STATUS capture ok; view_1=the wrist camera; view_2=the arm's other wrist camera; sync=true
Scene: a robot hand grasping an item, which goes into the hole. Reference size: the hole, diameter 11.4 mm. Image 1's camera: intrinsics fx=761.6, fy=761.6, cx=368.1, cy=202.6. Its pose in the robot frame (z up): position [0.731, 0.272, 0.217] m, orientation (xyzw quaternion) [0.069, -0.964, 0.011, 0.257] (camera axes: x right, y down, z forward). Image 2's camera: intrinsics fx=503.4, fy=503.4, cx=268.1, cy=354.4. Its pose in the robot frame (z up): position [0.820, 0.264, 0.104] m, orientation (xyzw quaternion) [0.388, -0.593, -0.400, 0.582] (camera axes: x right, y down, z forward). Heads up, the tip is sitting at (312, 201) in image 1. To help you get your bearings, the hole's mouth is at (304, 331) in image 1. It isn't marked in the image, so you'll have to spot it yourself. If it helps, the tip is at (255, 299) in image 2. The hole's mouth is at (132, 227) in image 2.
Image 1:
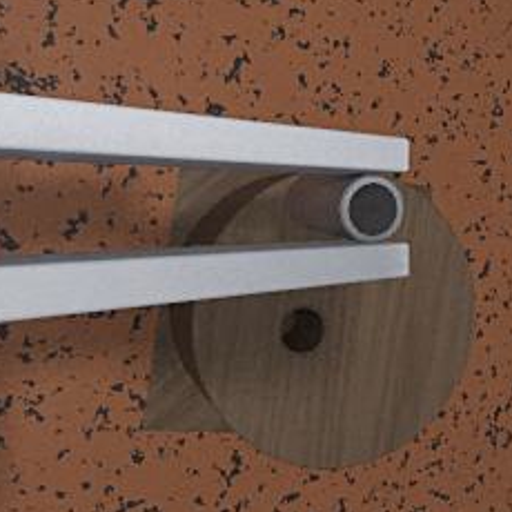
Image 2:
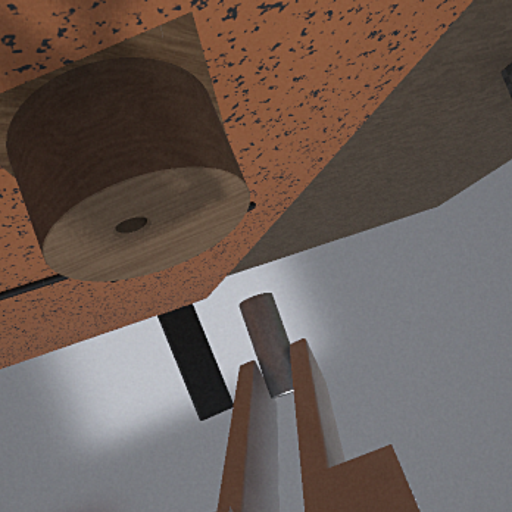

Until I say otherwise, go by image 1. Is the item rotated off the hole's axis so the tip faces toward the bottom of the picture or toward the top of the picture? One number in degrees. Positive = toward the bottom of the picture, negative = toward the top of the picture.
-3

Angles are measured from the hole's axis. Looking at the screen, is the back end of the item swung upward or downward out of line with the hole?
downward

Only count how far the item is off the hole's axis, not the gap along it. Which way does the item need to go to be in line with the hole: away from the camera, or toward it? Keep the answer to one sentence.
It needs to go away from the camera.
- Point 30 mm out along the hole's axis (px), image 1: (346, 352)
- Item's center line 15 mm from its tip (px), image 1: (339, 204)
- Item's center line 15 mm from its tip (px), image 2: (271, 346)
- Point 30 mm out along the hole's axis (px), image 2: (162, 305)
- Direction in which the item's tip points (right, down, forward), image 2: [-0.33, -0.94, 0.13]
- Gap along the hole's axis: 44.8 mm
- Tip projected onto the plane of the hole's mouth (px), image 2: (203, 171)
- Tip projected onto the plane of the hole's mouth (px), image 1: (255, 202)
